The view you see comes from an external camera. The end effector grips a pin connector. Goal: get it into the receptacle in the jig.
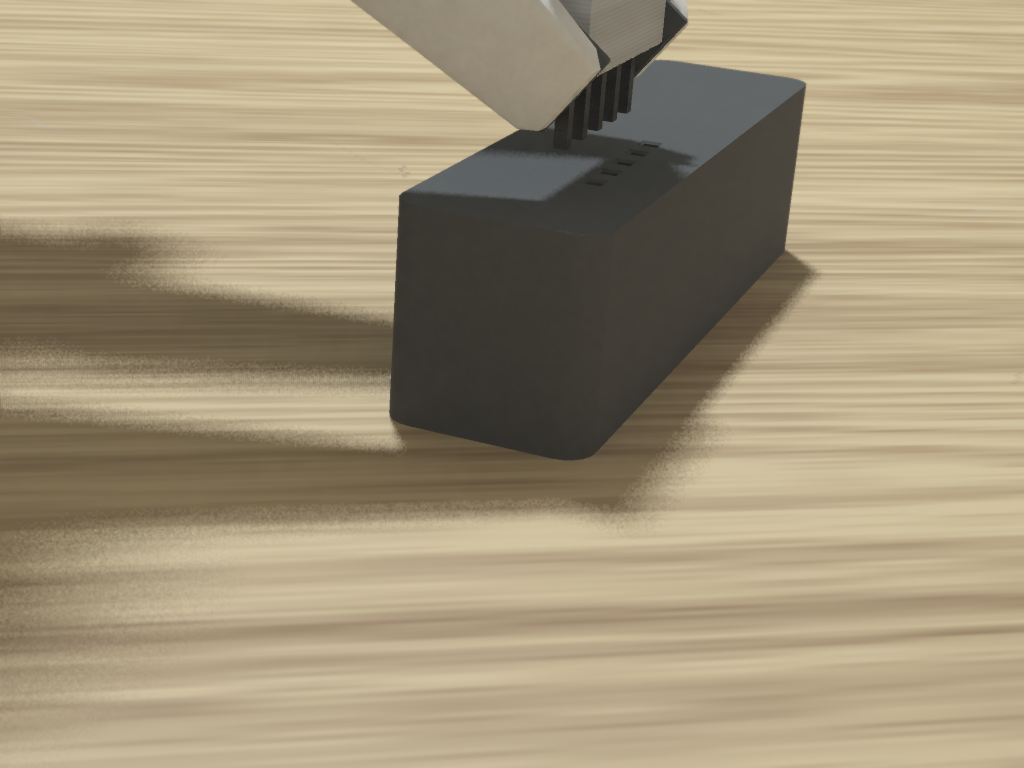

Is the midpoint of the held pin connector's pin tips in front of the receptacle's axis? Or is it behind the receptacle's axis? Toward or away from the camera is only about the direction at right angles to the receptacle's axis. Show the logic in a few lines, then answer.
Lower end at (593, 128), receptacle at (622, 162)
Gap along the axis ≈ 4.5 mm
Pushed straight in, it lands at (590, 167)
Its miss has a component of 8.1 px toward the viewer
Scale that way ≈ 2.24 px/mm
Offset = 8.1 / 2.24 = 3.6 mm
So: in front

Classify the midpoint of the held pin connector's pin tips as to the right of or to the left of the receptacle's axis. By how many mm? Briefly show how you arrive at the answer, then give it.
Lower end at (593, 128), receptacle at (622, 162)
Gap along the axis ≈ 4.5 mm
Pushed straight in, it lands at (590, 167)
Its miss has a component of 32.2 px to the left
Scale that way ≈ 8.78 px/mm
Offset = 32.2 / 8.78 = 3.7 mm
So: 3.7 mm left
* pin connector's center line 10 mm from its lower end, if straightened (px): (601, 40)
